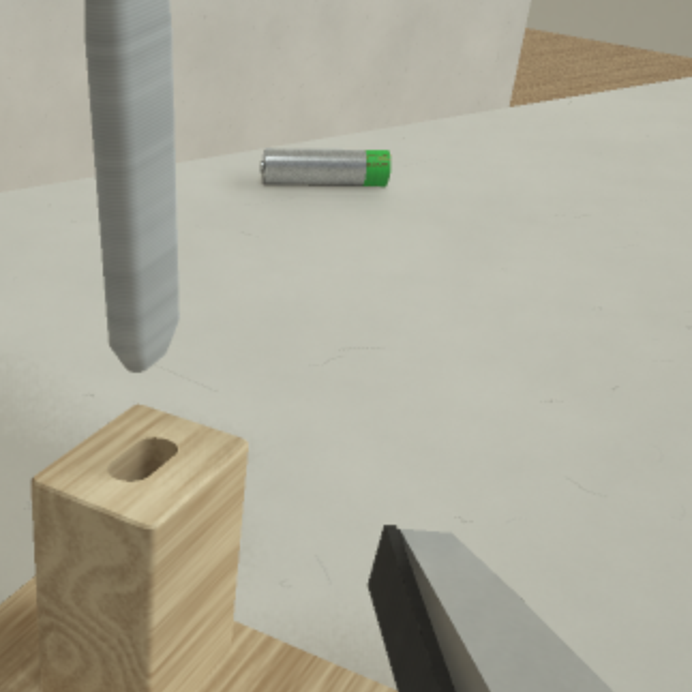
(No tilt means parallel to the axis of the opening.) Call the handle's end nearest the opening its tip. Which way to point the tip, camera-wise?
Toward the camera.
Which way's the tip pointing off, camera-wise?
Away from the camera.
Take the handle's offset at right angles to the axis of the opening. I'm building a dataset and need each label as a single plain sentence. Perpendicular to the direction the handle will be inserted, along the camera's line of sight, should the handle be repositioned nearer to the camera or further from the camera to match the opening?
It should be repositioned further from the camera.
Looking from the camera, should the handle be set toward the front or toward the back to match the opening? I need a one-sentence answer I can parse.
It should be set toward the back.
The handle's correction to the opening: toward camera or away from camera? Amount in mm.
Away from camera, 1.7 mm.
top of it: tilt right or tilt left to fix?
right
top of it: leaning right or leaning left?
left
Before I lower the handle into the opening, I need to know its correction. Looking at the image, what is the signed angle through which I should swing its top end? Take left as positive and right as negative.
-3.6°
